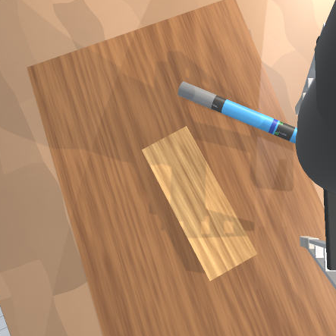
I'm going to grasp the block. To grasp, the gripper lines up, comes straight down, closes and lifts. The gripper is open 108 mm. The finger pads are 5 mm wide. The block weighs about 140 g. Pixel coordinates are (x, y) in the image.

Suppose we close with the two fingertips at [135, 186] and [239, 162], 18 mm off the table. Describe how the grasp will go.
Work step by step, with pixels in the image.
Way in: clear.
The fingers overlap it by 15 mm from their tips.
Width at the pads: 52 mm
Once gripped, the pads press on it about 15° from head-on.
Weight: about 140 g
Center of mass: [199, 201], 30 mm horizontally from the middle of where it's gripped
The pads can hold that.
Answer: It's held firmly, and lifts cleanly.
